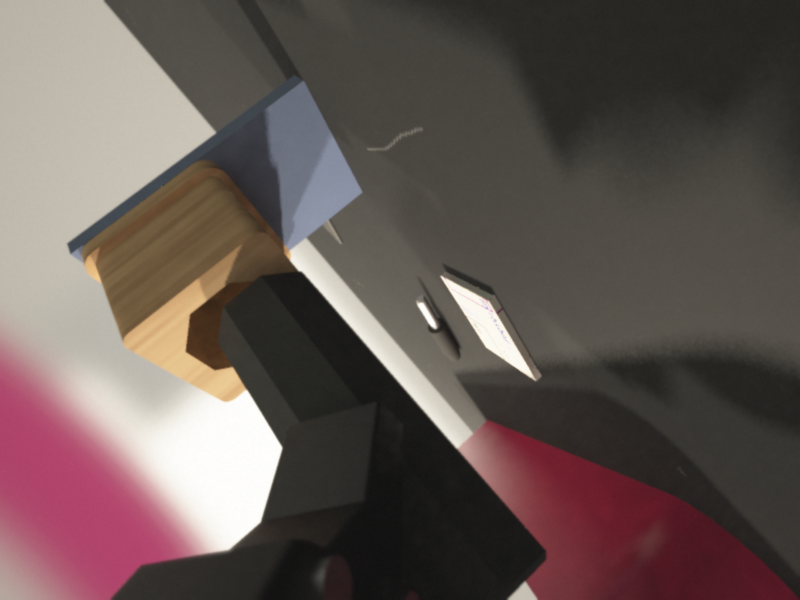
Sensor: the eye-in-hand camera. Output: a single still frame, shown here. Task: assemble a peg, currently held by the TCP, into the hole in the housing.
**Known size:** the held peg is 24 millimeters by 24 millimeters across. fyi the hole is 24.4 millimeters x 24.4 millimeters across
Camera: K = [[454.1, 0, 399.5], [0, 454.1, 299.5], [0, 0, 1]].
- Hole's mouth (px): [243, 326]
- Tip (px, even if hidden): [270, 313]
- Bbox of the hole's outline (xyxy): [186, 280, 294, 369]
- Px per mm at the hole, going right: 4.6
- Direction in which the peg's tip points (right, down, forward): [-0.60, -0.60, 0.53]
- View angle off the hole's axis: 44 deg
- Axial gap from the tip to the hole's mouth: 1.0 mm
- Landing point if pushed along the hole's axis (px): [268, 311]

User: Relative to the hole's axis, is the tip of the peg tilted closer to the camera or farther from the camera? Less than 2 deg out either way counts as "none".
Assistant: Closer

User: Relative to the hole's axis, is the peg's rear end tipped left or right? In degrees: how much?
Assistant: Right, 1 deg

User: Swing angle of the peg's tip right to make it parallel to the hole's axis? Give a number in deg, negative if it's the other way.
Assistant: 1
